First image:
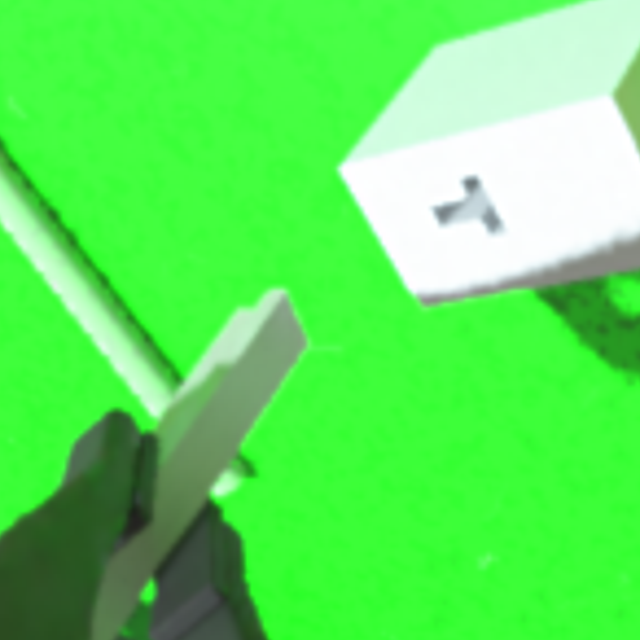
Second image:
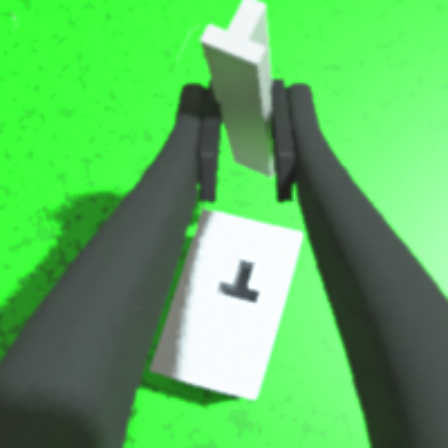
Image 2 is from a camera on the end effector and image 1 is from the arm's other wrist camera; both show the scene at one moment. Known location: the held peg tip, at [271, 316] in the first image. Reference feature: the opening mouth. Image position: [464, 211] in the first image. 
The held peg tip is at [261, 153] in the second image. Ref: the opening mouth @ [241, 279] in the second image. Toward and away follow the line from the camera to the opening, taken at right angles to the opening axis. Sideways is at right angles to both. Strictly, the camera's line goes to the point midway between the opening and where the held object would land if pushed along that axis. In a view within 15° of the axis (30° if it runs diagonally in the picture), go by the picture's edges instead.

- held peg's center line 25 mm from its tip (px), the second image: [255, 117]
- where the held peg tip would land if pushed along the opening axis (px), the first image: [310, 265]
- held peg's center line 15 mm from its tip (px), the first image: [216, 395]
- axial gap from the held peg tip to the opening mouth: 11.2 mm
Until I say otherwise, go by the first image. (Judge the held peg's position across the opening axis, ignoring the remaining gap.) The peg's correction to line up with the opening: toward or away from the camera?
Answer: Toward
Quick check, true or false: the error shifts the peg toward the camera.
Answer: False
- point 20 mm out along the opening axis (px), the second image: [238, 268]
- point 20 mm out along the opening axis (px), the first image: [396, 311]
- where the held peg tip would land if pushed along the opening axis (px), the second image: [262, 166]
